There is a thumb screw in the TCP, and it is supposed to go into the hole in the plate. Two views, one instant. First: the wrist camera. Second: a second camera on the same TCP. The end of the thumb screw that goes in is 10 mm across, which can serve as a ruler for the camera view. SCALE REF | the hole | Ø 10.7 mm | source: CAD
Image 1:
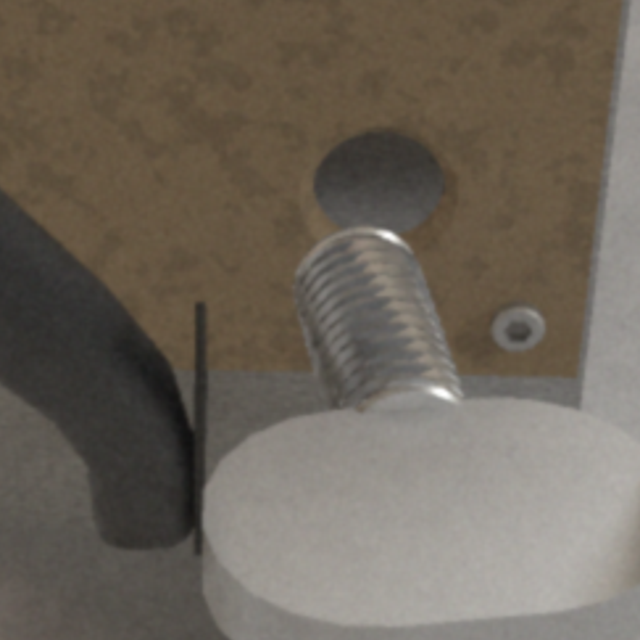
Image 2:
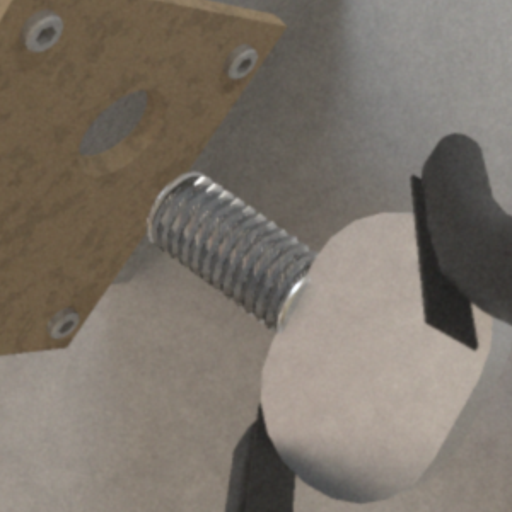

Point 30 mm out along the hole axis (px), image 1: (386,424)
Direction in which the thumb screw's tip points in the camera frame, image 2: [-0.76, -0.53, 0.39]
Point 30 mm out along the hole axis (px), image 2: (293,308)
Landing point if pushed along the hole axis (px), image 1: (353,203)
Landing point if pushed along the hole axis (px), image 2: (117,146)
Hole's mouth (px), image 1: (379,196)
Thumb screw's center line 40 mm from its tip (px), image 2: (453,405)
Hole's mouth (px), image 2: (122,133)
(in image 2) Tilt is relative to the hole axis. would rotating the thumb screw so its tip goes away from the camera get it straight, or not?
no
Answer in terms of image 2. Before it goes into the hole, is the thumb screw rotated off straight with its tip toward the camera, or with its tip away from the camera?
It's rotated with its tip away from the camera.
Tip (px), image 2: (175,206)
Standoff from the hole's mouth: 10.7 mm
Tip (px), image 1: (354,277)
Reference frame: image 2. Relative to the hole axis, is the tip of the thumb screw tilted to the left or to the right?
Left
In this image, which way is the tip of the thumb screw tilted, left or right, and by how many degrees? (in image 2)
Left, 9 degrees
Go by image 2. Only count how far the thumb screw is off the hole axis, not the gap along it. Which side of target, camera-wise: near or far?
Far.
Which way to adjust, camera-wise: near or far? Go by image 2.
Near.
